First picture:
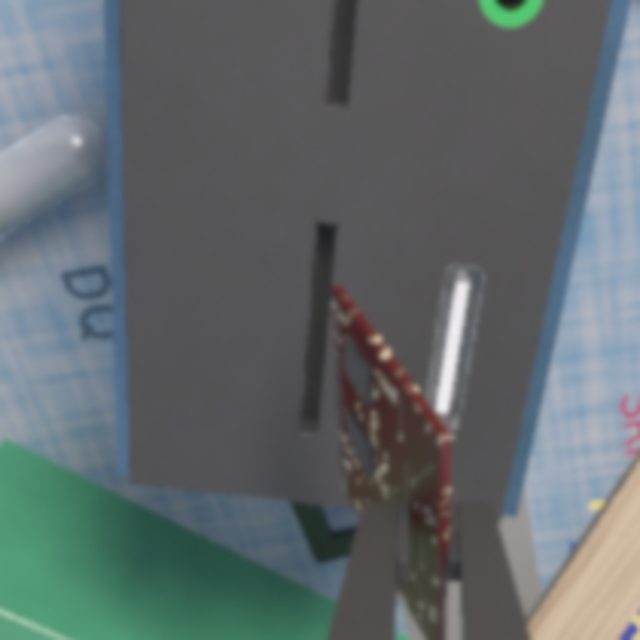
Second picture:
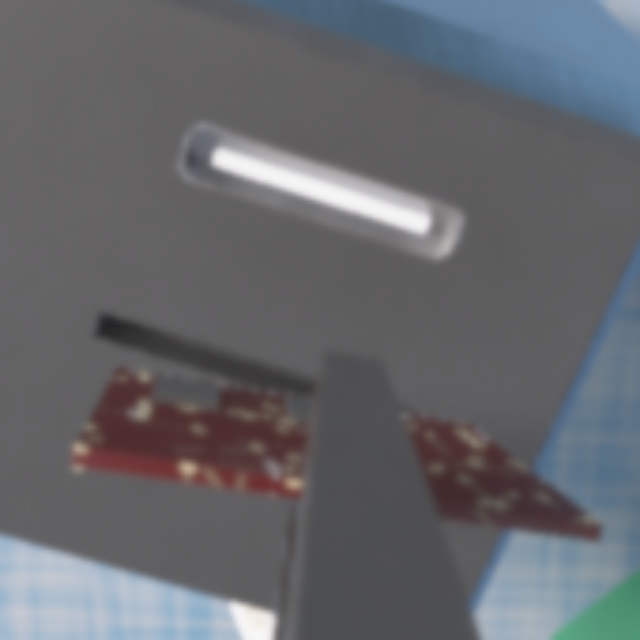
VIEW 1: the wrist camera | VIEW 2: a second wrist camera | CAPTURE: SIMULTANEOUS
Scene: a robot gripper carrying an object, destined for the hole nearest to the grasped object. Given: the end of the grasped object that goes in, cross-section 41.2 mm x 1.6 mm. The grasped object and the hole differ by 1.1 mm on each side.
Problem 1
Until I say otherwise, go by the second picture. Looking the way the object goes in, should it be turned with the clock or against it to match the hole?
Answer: With it

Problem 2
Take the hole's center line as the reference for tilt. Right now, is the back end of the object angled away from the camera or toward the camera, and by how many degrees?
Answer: Toward the camera, 21 degrees

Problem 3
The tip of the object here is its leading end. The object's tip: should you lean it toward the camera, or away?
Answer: toward

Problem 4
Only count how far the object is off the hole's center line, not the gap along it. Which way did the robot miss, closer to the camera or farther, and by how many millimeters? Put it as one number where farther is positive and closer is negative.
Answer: -5.2 mm

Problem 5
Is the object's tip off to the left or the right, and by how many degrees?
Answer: The left, 5°

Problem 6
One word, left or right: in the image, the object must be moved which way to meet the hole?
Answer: left

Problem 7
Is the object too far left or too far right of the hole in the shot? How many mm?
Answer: Right, 4.6 mm

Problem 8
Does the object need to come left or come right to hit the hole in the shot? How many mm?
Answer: Left, 4.6 mm
